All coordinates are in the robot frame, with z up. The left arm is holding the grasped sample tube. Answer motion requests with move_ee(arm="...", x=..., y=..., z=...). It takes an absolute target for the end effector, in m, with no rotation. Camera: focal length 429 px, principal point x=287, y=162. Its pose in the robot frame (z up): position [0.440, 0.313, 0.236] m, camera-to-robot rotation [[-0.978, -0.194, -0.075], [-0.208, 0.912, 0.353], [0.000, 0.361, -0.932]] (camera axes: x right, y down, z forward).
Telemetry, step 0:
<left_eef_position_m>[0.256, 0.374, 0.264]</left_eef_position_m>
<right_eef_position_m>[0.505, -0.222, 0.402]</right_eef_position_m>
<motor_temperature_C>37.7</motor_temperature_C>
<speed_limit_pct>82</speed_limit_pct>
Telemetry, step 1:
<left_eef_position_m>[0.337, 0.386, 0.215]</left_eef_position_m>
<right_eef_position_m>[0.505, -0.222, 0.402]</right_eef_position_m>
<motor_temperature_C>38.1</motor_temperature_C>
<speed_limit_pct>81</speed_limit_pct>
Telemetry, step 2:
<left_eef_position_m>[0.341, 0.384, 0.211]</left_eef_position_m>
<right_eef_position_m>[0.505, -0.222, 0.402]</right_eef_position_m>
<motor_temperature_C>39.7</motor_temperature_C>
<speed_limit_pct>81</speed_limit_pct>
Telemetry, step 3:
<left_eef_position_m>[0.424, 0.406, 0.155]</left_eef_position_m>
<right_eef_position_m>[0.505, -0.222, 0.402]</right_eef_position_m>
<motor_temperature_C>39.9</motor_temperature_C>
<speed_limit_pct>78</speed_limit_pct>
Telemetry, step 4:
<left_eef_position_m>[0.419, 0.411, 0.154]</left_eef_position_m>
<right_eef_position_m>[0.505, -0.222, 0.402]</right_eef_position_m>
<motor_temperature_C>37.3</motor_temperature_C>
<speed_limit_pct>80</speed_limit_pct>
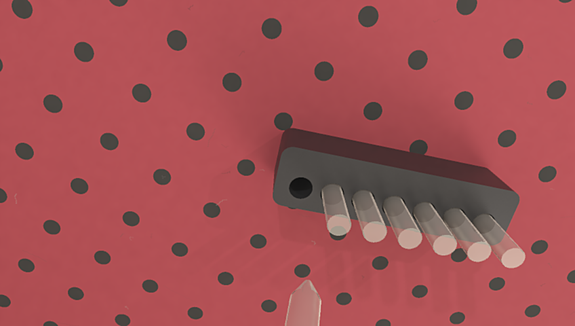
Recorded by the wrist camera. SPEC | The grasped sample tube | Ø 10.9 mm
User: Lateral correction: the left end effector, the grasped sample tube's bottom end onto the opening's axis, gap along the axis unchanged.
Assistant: move_ee(arm="left", x=0.421, y=0.406, z=0.154)

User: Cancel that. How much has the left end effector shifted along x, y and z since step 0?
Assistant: [0.163, 0.037, -0.110]

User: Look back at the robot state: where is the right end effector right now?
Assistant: [0.505, -0.222, 0.402]
